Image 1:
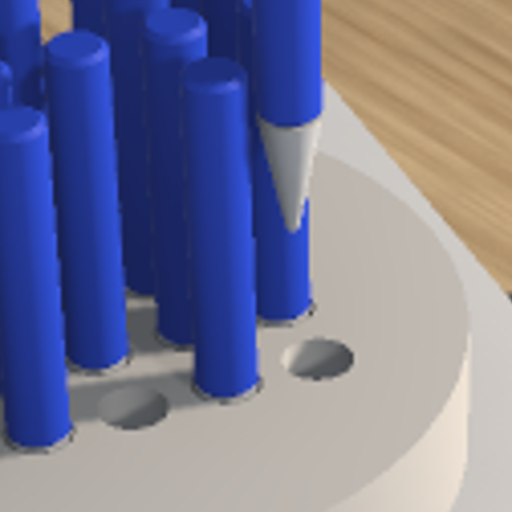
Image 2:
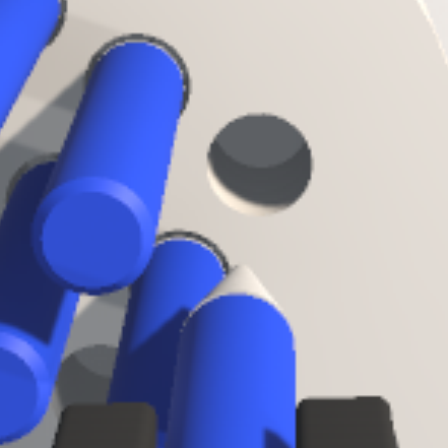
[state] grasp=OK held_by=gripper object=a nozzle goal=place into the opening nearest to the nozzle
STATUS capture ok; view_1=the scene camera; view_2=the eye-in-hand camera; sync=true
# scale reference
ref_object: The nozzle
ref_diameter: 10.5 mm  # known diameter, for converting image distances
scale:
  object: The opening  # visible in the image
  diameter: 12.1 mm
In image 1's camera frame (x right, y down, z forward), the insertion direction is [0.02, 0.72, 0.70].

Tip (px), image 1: (292, 227)
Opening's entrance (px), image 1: (318, 359)
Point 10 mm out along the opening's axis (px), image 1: (316, 307)
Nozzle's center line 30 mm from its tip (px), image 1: (287, 60)
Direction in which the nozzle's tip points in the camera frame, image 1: [0.02, 0.72, 0.69]
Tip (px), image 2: (241, 274)
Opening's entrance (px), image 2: (259, 164)
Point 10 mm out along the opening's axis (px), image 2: (258, 189)
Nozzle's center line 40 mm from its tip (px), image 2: (232, 427)
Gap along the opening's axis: 26.8 mm
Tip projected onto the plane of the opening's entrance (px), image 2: (245, 199)
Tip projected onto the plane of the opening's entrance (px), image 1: (296, 368)

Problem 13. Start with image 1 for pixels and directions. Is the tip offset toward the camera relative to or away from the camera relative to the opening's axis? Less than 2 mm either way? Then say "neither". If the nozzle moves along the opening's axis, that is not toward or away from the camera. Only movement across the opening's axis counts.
Toward

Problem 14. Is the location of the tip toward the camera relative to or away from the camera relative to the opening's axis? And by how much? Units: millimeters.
Toward, 2.5 mm

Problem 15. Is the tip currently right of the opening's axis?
No

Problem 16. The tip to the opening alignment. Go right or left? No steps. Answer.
Right

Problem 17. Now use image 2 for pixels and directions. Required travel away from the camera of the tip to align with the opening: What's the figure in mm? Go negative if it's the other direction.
-4.1

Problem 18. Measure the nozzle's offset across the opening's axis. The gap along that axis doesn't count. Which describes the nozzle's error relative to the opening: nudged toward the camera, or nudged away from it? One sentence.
It's nudged away from the camera.
